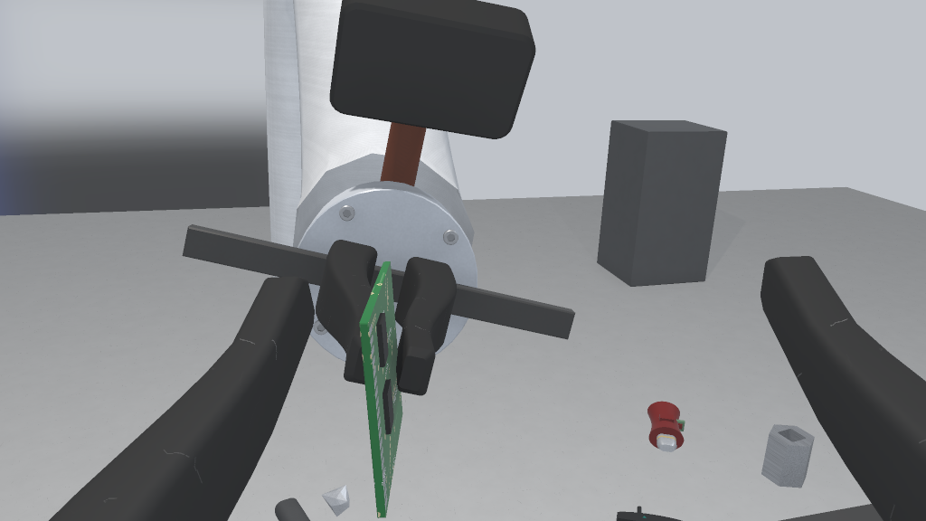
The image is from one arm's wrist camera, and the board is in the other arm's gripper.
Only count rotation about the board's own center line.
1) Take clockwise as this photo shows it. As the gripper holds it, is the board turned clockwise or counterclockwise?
Counterclockwise
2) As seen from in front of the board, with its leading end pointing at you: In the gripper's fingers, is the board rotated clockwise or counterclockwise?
Counterclockwise
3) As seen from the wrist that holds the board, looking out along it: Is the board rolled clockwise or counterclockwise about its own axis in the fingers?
Clockwise
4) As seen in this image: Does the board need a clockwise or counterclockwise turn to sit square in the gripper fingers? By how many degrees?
17.7 deg clockwise
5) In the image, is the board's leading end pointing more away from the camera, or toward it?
Toward
